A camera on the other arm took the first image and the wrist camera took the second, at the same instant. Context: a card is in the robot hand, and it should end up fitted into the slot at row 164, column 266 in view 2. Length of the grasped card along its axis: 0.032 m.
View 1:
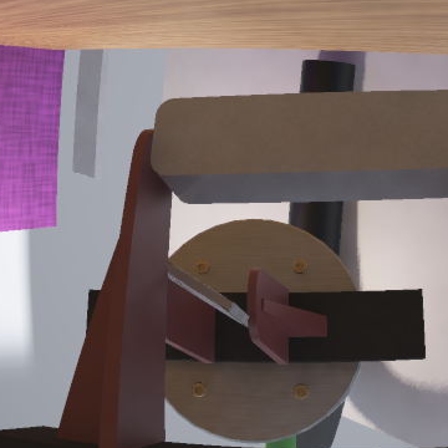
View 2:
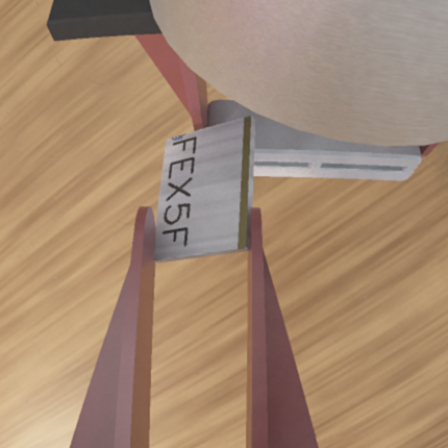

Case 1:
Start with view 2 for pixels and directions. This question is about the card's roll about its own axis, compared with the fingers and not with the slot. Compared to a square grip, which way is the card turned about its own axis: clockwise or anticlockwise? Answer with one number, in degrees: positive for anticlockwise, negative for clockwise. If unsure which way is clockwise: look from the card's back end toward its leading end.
30
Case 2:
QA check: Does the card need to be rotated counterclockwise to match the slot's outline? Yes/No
No
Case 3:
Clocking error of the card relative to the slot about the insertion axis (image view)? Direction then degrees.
CCW 30 deg
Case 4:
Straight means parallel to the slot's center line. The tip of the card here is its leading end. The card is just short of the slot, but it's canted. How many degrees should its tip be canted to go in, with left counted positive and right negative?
+3°
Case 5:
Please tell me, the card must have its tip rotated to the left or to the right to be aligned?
To the left.
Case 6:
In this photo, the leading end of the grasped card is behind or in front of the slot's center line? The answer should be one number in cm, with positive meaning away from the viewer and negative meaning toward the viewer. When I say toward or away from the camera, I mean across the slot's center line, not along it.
-2.15
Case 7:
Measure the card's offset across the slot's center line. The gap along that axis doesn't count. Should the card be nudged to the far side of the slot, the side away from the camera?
Yes
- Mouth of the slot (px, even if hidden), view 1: [257, 169]
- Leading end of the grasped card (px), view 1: [180, 275]
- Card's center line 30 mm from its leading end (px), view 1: [210, 299]
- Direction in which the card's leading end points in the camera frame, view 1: [0.04, -0.38, -0.92]
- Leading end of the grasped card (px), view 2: [208, 129]
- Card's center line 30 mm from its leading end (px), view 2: [199, 247]
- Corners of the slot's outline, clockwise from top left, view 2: [221, 161], [310, 163], [309, 168], [221, 166]
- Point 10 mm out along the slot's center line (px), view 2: [266, 197]
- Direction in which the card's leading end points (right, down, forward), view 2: [0.06, -0.94, 0.33]
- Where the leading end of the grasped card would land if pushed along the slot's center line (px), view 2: [209, 122]
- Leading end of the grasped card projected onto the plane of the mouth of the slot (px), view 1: [177, 273]
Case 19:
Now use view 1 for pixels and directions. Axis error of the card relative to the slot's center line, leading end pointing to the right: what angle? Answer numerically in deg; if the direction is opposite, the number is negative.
3
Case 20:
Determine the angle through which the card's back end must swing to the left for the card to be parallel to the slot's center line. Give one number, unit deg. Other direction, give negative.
-3
